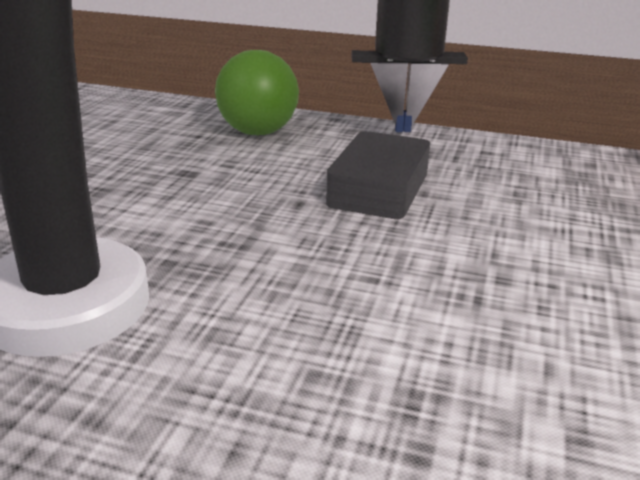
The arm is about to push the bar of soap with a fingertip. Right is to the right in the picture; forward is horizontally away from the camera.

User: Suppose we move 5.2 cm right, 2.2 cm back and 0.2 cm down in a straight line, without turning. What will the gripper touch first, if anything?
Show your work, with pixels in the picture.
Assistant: Path of the gripper's tip: (402, 130) to (467, 142)
Height above the table: 1.5 cm to 1.3 cm
Nothing is in the way.
Answer: Nothing
